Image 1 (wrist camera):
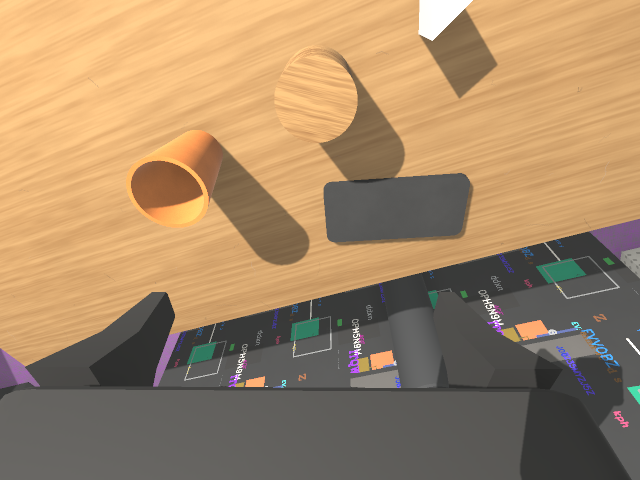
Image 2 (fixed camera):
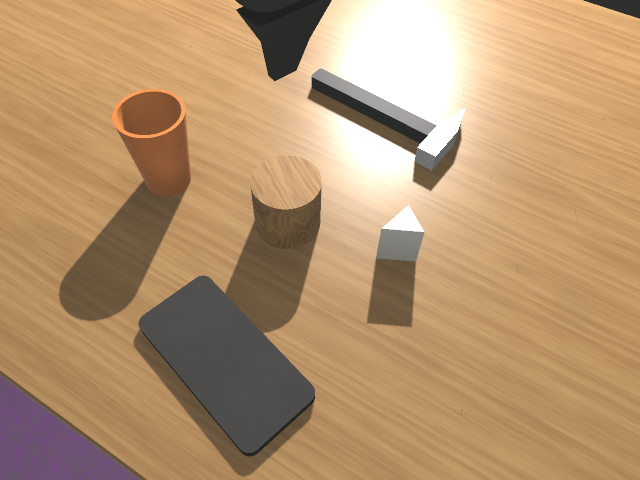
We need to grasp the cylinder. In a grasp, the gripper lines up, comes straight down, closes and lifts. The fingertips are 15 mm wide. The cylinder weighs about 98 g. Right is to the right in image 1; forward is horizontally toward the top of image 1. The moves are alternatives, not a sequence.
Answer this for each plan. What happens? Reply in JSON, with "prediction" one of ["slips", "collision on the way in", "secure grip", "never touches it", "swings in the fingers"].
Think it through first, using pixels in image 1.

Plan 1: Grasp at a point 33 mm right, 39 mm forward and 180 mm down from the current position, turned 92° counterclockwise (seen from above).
Open fingertips: (358, 11) and (356, 163)
Their height above the table: 41 mm
Way in: clear.
The fingers overlap it by 16 mm from their tips.
They meet a corner or a slope.
That's too steep for friction to hold.
Answer: {"prediction": "slips"}

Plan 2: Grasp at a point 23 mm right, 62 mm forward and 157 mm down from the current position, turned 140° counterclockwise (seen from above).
Open fingertips: (280, 8) and (403, 121)
Their height above the table: 65 mm
Way in: clear.
Between the pads: nothing. They close 8 mm short of it.
Answer: {"prediction": "never touches it"}

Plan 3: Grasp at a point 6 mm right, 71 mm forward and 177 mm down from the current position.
Open fingertips: (244, 50) and (399, 48)
Their height above the table: 44 mm
Way in: clear.
The fingers overlap it by 13 mm from their tips.
They meet a corner or a slope.
That's too steep for friction to hold.
Answer: {"prediction": "slips"}

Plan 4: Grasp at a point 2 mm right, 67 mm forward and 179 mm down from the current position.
Open fingertips: (239, 55) and (392, 53)
Their height above the table: 42 mm
Way in: clear.
The fingers overlap it by 15 mm from their tips.
They meet a corner or a slope.
That's too steep for friction to hold.
Answer: {"prediction": "slips"}

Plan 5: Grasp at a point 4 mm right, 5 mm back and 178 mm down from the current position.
Open fingertips: (254, 153) and (385, 152)
Their height above the table: 44 mm
Way in: clear.
Between the pads: nothing. They close 6 mm to the side of it.
Answer: {"prediction": "never touches it"}
